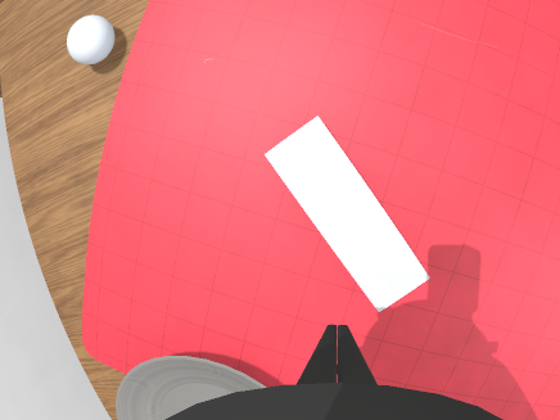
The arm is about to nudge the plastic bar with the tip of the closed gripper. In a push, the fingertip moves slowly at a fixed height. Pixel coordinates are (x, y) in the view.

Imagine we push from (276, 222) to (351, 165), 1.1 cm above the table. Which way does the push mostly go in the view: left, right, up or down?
right

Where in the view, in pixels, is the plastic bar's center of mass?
(349, 216)

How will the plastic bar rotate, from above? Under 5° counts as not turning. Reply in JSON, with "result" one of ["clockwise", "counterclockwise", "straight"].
{"result": "clockwise"}
